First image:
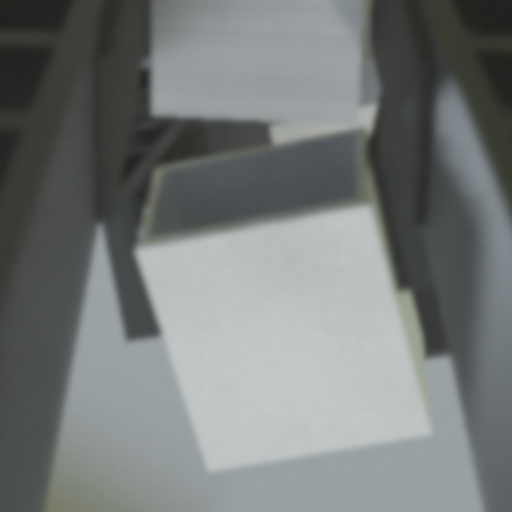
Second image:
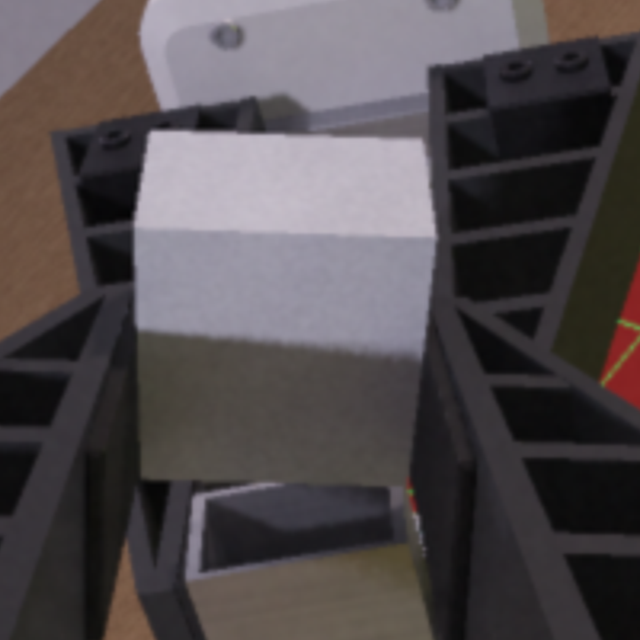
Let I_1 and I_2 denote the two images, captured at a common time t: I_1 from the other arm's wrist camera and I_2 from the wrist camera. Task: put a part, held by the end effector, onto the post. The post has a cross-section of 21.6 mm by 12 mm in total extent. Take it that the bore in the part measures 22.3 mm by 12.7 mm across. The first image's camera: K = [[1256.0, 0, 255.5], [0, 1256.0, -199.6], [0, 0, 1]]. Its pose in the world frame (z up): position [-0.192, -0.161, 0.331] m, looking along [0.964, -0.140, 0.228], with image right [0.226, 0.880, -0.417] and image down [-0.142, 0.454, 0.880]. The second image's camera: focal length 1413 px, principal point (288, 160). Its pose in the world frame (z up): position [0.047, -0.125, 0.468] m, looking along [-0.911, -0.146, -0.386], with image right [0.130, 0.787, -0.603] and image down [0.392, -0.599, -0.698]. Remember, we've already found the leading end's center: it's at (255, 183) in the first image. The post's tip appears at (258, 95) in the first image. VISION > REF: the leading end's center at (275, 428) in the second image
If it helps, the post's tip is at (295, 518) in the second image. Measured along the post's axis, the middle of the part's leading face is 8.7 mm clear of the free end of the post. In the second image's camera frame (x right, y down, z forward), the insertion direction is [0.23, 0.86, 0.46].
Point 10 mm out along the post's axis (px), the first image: (256, 179)
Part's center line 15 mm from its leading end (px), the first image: (289, 299)
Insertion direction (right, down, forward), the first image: [0.02, -0.98, -0.20]
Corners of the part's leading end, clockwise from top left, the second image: (154, 372), (397, 379), (407, 489), (141, 481)
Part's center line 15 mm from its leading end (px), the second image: (280, 307)
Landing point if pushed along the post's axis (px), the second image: (295, 494)
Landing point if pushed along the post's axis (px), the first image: (256, 108)
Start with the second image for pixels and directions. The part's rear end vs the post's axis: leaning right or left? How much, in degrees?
14° right
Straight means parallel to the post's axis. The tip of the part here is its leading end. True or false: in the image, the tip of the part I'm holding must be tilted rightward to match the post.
True
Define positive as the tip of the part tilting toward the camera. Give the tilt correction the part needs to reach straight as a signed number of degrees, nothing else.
8
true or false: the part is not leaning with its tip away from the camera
false
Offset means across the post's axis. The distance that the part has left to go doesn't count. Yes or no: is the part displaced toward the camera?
No
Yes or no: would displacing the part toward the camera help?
Yes
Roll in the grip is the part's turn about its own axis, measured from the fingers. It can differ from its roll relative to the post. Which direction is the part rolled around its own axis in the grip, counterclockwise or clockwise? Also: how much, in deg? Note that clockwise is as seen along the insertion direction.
0°
